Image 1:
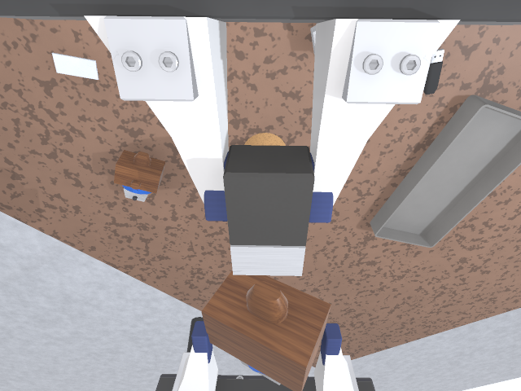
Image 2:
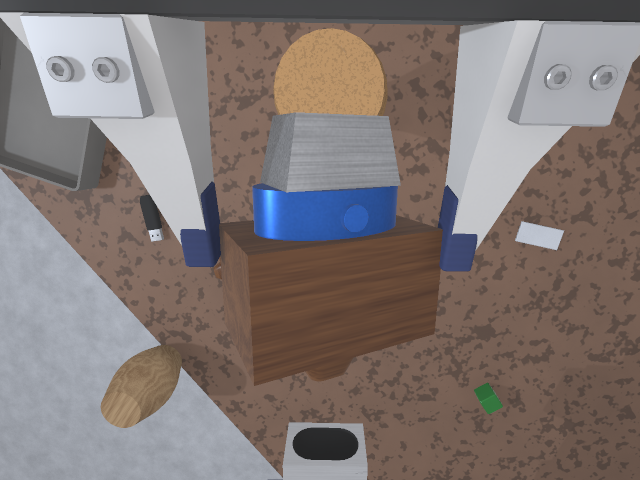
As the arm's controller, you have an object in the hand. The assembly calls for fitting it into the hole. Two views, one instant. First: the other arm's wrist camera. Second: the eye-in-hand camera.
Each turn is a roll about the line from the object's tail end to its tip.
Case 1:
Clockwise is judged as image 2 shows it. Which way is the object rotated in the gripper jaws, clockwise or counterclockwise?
Counterclockwise

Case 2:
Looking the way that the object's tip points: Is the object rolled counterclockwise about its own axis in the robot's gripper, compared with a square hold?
Yes

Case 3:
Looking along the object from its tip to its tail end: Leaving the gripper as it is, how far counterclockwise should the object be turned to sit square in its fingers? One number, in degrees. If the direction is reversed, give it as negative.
27
